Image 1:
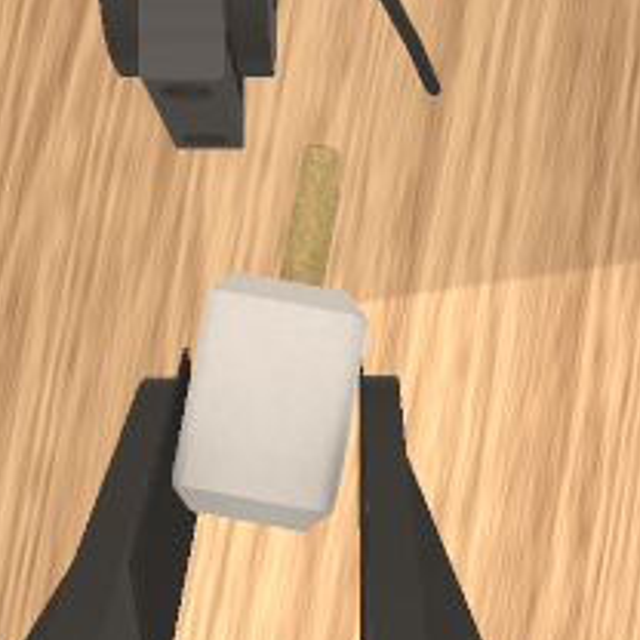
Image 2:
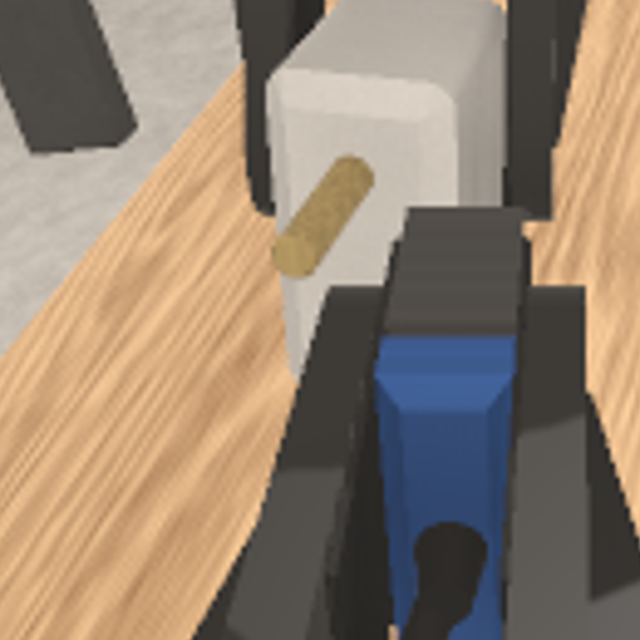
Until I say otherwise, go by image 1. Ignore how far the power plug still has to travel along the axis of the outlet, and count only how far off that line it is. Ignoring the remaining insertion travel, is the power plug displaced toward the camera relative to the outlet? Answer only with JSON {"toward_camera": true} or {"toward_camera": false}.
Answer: {"toward_camera": false}
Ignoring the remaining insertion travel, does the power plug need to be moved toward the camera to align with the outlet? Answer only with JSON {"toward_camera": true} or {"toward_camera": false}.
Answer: {"toward_camera": true}
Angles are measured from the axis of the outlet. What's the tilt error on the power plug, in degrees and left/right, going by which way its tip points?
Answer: 11° right
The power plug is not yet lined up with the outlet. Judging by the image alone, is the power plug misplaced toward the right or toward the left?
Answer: Toward the right
